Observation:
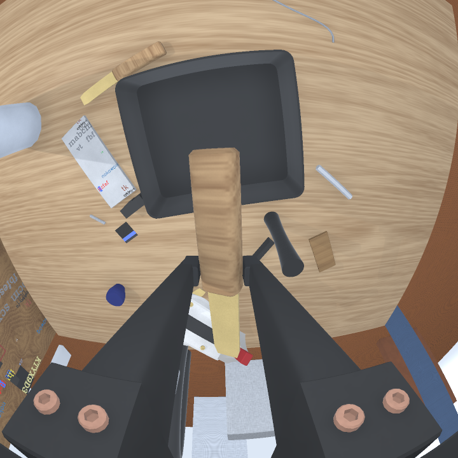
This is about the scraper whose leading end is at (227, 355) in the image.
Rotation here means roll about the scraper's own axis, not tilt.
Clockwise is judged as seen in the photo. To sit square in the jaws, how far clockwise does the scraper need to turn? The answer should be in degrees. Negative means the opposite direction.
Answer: -23
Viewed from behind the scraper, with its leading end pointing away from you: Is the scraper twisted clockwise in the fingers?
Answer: yes
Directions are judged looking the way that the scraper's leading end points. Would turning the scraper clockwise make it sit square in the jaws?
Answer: no
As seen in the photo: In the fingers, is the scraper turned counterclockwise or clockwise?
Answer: clockwise
